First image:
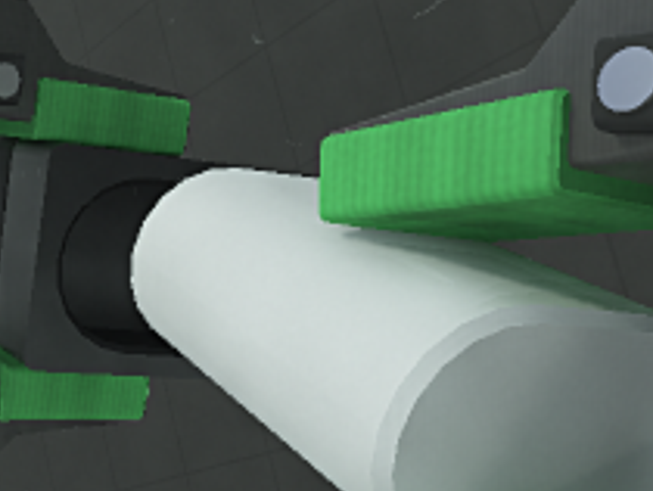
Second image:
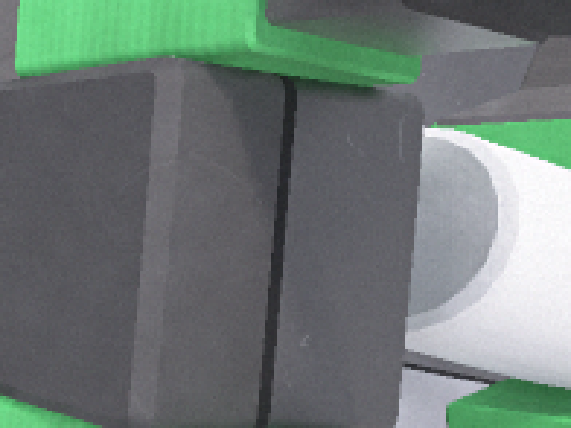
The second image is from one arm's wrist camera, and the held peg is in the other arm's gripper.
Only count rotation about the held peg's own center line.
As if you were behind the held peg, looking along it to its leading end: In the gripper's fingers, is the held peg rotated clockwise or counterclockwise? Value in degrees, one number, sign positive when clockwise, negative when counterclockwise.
+0.2
